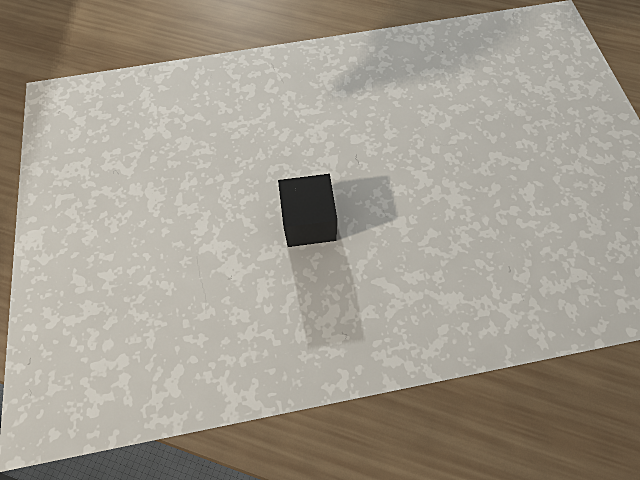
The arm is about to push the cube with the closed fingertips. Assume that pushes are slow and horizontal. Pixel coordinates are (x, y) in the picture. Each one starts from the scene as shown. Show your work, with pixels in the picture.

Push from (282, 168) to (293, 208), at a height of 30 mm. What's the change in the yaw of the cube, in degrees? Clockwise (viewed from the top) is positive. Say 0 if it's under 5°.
Center of mass: (308, 211)
Looking along the push, its line passes 11 mm right of the center of mass.
Pushing on the right turns it counterclockwise.
Answer: -31

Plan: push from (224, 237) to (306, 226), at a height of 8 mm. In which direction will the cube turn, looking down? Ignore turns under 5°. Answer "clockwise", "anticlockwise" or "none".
Center of mass: (308, 211)
Looking along the push, its line passes 8 mm right of the center of mass.
Pushing on the right turns it counterclockwise.
Answer: anticlockwise

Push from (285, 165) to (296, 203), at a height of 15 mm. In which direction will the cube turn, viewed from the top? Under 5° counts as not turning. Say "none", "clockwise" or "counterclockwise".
Center of mass: (308, 211)
Looking along the push, its line passes 7 mm right of the center of mass.
Pushing on the right turns it counterclockwise.
Answer: counterclockwise
